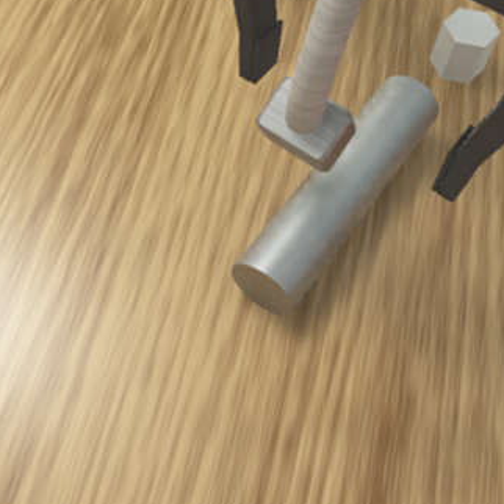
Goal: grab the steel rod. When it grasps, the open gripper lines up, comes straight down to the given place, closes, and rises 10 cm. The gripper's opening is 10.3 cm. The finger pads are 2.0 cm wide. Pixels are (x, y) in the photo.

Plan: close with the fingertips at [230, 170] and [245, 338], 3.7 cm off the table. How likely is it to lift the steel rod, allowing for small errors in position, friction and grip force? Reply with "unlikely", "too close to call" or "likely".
unlikely
